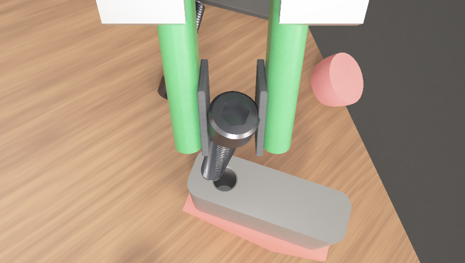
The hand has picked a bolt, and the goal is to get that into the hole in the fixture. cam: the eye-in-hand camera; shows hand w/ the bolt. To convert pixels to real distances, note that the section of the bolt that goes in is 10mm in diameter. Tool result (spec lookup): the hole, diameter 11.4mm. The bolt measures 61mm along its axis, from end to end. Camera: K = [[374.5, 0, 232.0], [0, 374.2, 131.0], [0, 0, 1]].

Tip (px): (211, 170)
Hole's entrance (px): (224, 178)
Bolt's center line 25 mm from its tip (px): (219, 152)
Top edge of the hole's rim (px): (224, 167)
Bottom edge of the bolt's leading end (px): (211, 181)
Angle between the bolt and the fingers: 26 degrees
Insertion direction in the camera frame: [-0.03, 0.38, 0.93]
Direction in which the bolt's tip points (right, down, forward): [-0.16, 0.37, 0.91]
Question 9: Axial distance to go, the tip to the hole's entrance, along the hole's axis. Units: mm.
Unclear from nearly end-on: probably 0 to 20 mm. A look from the side would help.
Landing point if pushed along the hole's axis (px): (212, 180)
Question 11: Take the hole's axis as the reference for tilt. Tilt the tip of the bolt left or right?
Right
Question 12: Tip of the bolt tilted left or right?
Left
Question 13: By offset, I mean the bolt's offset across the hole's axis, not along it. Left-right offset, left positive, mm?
5.8 mm
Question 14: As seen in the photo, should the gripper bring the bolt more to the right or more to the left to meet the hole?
It should bring it more to the right.
